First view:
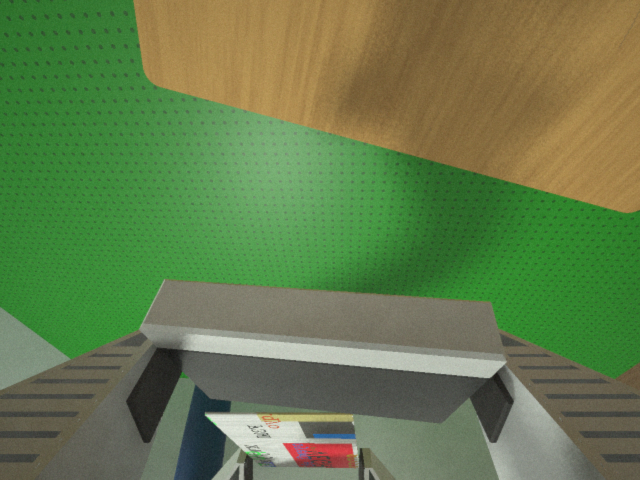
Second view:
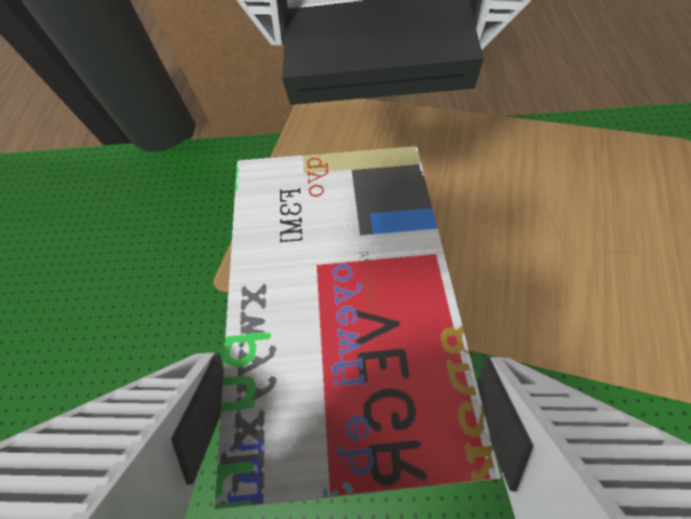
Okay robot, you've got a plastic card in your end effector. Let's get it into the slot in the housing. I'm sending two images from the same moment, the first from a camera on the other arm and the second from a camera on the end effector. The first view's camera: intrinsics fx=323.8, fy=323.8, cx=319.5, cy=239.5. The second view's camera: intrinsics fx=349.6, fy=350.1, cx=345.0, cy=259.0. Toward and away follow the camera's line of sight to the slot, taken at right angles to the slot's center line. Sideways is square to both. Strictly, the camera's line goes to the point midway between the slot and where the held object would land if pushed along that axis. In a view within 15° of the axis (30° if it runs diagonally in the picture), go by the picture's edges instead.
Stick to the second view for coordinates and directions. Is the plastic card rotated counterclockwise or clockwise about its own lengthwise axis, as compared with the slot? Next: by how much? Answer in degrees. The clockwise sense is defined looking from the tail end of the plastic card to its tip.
Clockwise, 4°

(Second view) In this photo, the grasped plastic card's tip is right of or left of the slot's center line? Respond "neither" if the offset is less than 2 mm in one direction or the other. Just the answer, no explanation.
Left

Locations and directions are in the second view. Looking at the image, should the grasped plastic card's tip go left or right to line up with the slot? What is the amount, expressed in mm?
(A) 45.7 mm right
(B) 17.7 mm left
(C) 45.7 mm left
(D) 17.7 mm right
D

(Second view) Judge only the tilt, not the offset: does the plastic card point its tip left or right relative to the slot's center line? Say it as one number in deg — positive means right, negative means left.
-4

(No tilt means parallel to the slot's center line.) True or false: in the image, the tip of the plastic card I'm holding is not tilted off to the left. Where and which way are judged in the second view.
False

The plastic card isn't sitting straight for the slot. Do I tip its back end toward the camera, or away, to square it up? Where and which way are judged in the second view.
Away

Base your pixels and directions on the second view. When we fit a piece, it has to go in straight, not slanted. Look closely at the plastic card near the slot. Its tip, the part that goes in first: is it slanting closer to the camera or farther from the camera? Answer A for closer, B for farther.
B

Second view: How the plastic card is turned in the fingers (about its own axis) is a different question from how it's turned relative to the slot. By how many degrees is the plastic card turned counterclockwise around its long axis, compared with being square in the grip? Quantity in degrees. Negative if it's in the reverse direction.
0
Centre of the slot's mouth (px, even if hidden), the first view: (323, 389)
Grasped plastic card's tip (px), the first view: (277, 413)
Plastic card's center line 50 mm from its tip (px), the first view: (299, 449)
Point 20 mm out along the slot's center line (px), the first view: (325, 407)
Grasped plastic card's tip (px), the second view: (327, 154)
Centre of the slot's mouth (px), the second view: (380, 83)
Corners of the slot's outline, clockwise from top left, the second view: (302, 88), (461, 73), (460, 77), (303, 92)
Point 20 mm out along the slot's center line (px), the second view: (384, 129)
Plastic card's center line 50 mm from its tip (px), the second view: (342, 312)
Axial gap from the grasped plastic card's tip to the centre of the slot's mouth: 28.9 mm
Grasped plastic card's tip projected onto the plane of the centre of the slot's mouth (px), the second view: (327, 84)
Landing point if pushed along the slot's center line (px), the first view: (263, 388)

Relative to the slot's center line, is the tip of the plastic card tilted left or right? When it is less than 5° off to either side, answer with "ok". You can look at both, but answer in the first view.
ok
